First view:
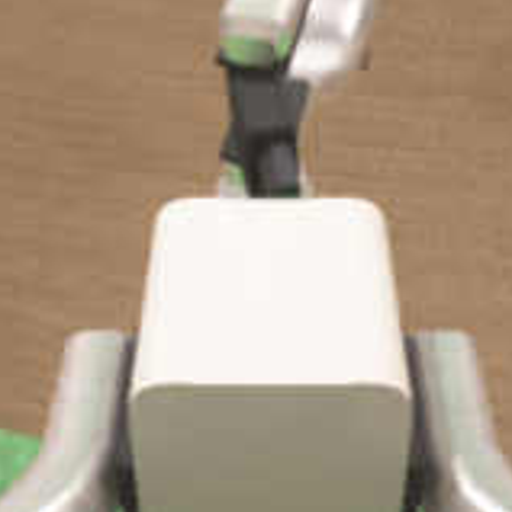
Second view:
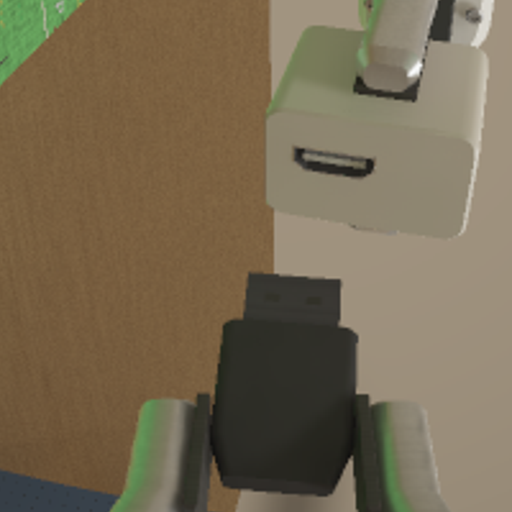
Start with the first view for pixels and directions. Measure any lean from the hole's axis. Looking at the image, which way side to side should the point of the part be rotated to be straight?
Left

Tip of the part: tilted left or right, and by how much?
Right by 11°

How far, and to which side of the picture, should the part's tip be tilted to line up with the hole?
11° to the left

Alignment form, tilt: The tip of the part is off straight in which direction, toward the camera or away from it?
The tip is off straight by 10° away from the camera.

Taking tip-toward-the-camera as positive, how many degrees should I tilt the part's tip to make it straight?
10 degrees
